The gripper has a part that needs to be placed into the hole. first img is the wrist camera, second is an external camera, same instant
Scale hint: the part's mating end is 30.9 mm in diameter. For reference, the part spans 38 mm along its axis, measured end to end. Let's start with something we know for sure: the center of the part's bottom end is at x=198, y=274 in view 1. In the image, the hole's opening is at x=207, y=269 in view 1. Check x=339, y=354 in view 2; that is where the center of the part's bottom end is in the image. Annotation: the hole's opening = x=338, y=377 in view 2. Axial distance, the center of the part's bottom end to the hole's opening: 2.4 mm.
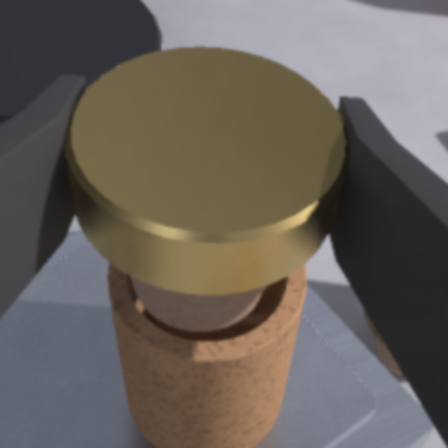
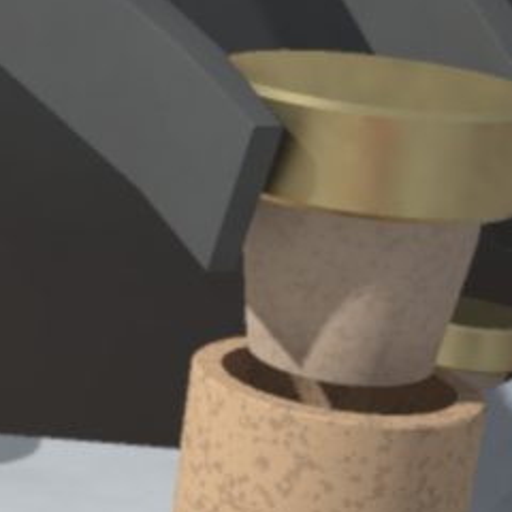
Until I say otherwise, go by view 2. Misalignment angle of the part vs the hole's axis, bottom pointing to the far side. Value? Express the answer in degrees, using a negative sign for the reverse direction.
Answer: 2.9

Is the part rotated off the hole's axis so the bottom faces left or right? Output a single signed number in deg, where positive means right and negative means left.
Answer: 0.7

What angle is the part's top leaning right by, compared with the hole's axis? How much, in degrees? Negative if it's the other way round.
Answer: -0.7

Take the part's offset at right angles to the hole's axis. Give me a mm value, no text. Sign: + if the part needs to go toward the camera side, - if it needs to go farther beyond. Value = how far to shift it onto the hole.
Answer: 3

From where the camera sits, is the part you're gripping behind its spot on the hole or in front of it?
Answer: Behind
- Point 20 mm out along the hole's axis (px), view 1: x=209, y=204
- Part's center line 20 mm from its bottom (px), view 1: x=203, y=205
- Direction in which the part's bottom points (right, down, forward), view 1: [-0.06, 0.68, 0.73]
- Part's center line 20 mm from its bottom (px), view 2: x=360, y=211
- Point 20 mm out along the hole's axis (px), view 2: x=360, y=232
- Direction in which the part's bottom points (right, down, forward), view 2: [-0.08, 0.96, 0.28]
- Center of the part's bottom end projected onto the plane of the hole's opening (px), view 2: x=337, y=370
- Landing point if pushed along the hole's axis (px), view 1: x=198, y=281

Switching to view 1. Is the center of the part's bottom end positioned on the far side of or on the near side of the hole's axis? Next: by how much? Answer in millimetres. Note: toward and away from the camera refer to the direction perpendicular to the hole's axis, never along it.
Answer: 3 mm to the near side

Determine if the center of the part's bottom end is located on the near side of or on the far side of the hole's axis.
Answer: Near side
